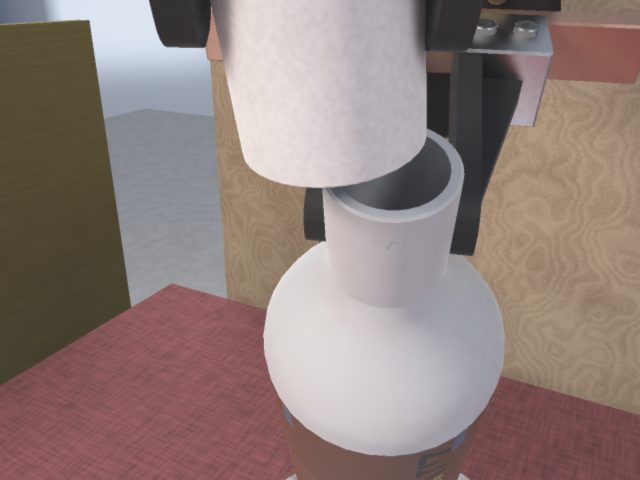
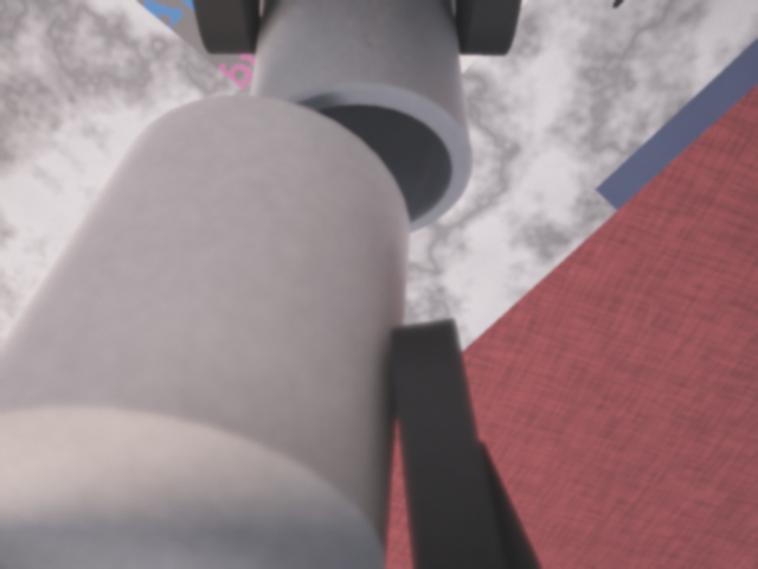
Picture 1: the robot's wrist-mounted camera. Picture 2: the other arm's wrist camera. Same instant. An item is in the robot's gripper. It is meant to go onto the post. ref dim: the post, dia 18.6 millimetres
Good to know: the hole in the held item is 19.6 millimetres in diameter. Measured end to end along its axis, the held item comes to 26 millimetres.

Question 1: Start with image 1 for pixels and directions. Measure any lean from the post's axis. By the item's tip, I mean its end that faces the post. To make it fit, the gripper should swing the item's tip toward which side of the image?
Left

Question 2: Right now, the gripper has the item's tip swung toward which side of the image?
Right

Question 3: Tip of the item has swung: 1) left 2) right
2

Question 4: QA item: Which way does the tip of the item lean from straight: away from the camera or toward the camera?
The tip leans 14° toward the camera.

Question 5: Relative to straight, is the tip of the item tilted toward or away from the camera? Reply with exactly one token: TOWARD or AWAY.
TOWARD

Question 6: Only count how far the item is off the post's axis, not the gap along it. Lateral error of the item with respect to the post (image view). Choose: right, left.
Left

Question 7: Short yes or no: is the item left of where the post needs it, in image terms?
Yes

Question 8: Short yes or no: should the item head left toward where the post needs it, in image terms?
No
